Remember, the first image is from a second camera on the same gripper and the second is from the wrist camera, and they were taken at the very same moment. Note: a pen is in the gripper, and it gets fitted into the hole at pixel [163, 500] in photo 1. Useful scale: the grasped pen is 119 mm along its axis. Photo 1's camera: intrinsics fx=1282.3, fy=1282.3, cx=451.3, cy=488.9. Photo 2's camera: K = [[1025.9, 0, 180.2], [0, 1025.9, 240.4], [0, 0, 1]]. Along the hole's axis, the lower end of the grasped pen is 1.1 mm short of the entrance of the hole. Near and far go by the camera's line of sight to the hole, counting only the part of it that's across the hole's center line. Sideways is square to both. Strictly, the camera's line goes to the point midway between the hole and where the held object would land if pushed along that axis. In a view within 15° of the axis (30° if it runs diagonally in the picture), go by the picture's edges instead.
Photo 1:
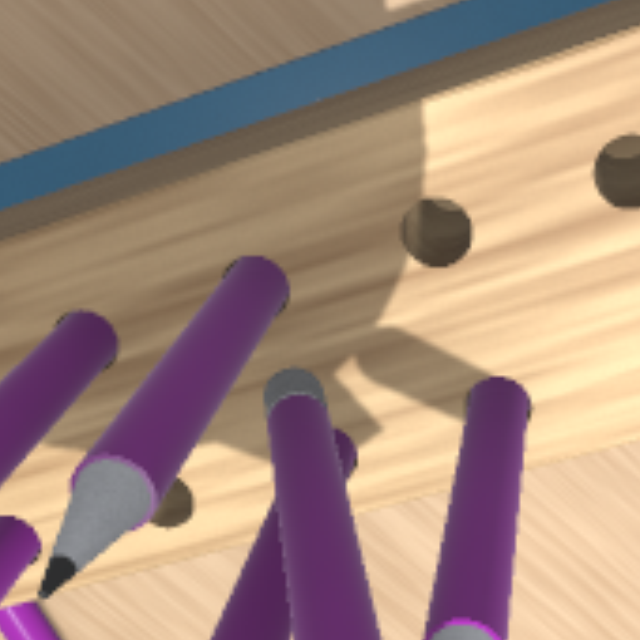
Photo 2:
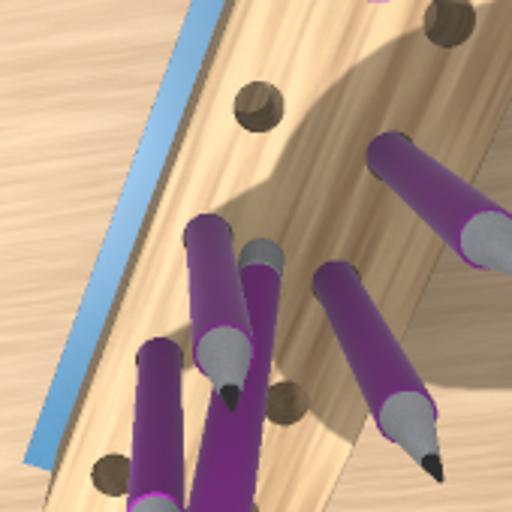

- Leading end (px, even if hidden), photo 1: x=293, y=393
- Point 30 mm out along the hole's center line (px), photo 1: x=104, y=596
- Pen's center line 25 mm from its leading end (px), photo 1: x=305, y=460
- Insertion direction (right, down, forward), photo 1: [0.09, -0.46, 0.88]
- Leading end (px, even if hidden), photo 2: x=262, y=256
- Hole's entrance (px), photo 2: x=259, y=107
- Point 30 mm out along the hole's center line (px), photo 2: x=273, y=129
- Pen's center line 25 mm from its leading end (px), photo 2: x=252, y=317
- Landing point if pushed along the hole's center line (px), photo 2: x=261, y=254
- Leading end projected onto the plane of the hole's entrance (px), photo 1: x=294, y=390
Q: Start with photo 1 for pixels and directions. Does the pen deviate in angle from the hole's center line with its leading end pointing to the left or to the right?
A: Left
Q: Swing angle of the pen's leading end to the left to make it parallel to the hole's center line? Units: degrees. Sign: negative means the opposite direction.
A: -13
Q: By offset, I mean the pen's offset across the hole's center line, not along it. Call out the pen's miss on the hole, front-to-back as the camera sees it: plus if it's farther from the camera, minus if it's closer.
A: -29.8 mm
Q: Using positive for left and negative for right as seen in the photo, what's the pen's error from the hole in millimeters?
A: -9.7 mm
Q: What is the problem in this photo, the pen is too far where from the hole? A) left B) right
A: B
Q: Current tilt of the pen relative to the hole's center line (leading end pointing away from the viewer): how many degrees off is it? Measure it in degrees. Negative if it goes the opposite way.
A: 9
